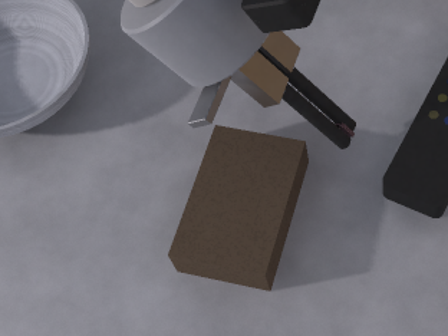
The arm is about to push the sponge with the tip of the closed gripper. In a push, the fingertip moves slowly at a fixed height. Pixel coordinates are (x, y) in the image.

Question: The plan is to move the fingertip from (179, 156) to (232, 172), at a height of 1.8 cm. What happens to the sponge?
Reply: It slides, and turns clockwise by about 15° (seen from above).
